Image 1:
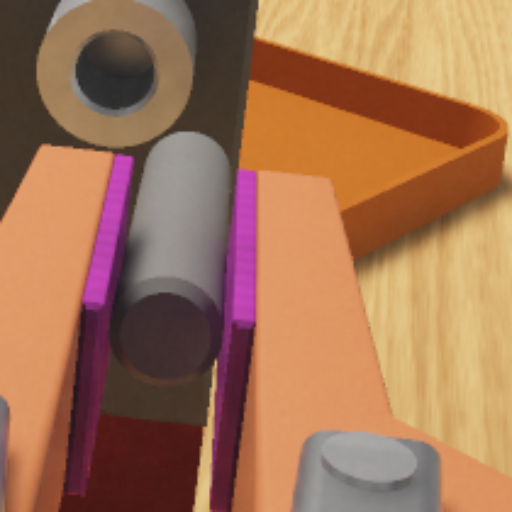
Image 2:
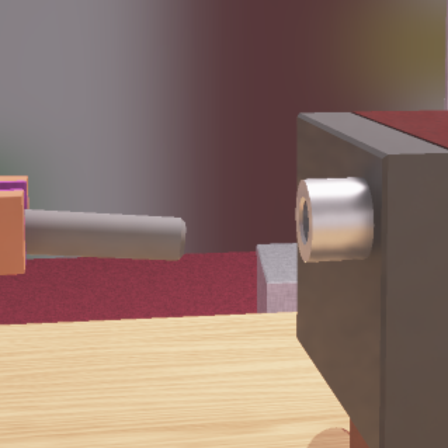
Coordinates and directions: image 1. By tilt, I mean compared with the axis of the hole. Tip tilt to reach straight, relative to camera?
6° toward the camera.
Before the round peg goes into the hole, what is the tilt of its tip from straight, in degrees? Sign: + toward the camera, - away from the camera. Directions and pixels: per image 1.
-6°
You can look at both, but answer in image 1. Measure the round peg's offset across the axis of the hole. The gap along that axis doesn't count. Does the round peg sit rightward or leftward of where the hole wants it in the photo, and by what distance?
Rightward, 8.5 mm
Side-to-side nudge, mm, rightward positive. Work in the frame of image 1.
-8.5 mm
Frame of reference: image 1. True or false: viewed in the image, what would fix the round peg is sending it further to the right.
False
